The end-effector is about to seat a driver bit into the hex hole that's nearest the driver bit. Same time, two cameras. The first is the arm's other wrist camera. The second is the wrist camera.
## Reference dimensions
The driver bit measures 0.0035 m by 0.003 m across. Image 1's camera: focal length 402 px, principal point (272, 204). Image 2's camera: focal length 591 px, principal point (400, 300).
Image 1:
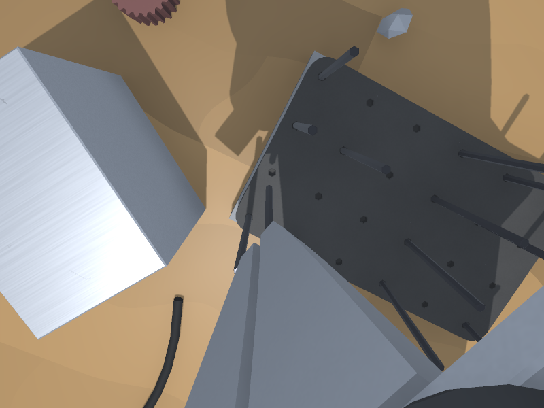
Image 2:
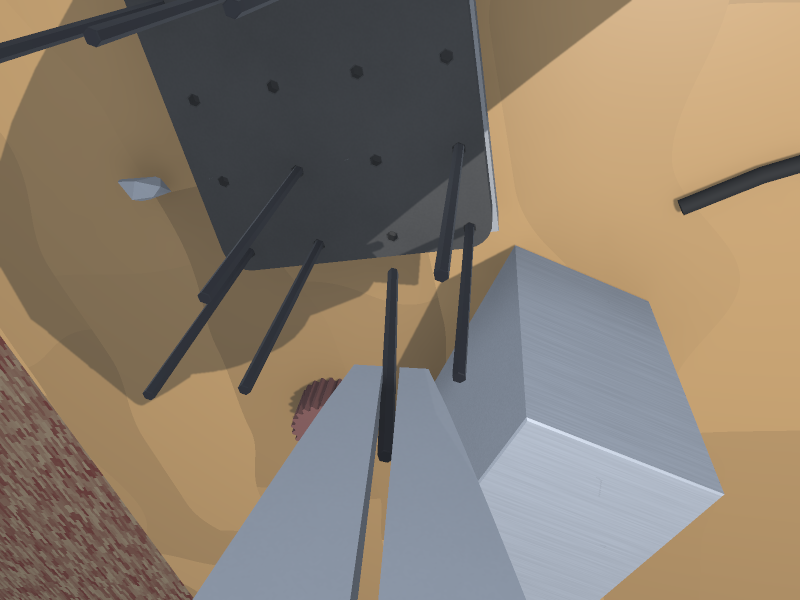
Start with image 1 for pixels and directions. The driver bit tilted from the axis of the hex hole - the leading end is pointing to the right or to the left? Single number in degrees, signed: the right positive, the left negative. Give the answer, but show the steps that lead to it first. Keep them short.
Leading end at (269, 188)
30 mm back along its center line: (269, 211)
If it were straight, that would be at (269, 200)
The difference has a component of 0.2 px to the left
At about 2.45 px/mm, that's 0.2 / 2.45 = 0.1 mm
Its back end leans asin(0.1 / 30) = 0° that way
Answer: 0
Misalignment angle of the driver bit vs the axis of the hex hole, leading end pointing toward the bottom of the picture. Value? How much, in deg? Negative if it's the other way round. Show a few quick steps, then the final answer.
Leading end at (269, 188)
30 mm back along its center line: (269, 211)
If it were straight, that would be at (269, 200)
The difference has a component of 11.0 px toward the bottom of the picture
At about 2.39 px/mm, that's 11.0 / 2.39 = 4.6 mm
Its back end leans asin(4.6 / 30) = 9° that way, so its leading end points toward the top of the picture
Answer: -9
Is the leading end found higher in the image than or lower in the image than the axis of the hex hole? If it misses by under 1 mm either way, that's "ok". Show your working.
Leading end at (269, 188), hex hole at (272, 172)
Gap along the axis ≈ 26.4 mm
Pushed straight in, it lands at (269, 179)
Its miss has a component of 7.1 px toward the bottom of the picture
Scale that way ≈ 1.83 px/mm
Offset = 7.1 / 1.83 = 3.9 mm
Answer: Lower
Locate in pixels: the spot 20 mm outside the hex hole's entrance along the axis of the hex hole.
(272, 178)
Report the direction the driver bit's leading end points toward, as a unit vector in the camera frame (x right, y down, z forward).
[0.00, -0.36, 0.93]
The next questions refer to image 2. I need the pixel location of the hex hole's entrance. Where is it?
(392, 236)
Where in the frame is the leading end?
(393, 272)
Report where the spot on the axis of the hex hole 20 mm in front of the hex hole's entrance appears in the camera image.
(383, 264)
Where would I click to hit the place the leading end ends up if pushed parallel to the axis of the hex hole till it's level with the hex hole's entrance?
(403, 234)
